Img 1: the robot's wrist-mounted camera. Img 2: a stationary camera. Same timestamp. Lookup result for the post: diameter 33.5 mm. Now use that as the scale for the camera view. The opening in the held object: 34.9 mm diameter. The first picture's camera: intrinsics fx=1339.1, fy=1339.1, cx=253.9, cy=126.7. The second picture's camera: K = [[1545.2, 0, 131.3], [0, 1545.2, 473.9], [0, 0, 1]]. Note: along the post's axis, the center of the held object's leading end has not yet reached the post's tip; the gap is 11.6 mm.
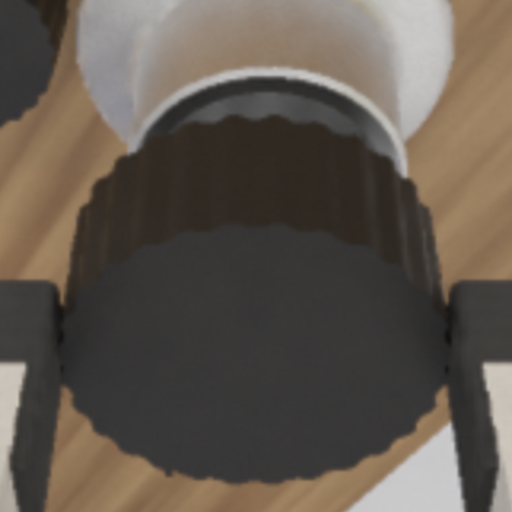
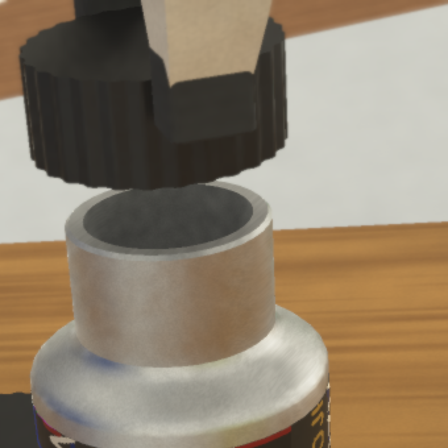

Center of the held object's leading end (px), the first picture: (254, 254)
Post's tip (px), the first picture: (266, 183)
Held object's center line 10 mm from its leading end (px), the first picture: (254, 321)
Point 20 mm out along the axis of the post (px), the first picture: (267, 308)
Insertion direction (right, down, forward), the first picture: [0.00, -0.64, 0.77]
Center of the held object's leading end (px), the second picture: (158, 142)
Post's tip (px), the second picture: (167, 214)
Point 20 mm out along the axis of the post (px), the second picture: (158, 92)
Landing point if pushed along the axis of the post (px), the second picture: (163, 212)
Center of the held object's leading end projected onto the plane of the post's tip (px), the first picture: (254, 185)
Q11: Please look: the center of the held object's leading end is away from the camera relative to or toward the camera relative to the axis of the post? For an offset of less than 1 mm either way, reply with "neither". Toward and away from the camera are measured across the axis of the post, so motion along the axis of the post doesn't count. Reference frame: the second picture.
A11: Away
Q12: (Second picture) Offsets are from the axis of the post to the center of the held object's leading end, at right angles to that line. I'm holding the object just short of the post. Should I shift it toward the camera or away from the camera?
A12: I should shift it toward the camera.
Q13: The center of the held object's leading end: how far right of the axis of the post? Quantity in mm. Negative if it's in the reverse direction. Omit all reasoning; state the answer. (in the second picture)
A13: -1
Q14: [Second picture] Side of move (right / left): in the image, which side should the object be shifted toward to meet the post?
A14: Right
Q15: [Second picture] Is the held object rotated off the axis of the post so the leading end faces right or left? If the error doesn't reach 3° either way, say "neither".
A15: neither
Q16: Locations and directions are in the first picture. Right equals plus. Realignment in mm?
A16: 1 mm
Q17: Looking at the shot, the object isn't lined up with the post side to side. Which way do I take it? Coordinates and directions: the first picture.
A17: Right
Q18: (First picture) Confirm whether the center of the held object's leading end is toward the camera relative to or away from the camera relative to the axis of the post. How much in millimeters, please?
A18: 0 mm
